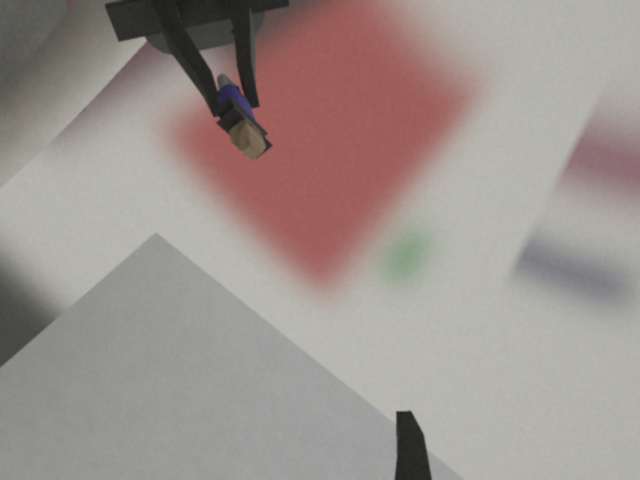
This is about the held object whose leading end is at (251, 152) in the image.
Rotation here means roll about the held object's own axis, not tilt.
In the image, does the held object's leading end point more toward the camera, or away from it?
Toward

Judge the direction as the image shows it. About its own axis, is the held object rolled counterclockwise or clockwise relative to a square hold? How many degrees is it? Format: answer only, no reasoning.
Counterclockwise, 30 degrees

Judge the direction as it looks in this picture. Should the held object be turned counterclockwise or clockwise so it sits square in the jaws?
Clockwise

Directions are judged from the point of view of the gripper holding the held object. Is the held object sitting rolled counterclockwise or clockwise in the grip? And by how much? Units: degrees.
Clockwise, 30 degrees

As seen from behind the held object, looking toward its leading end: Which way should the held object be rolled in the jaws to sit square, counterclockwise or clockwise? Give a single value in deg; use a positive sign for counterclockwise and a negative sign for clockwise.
+30
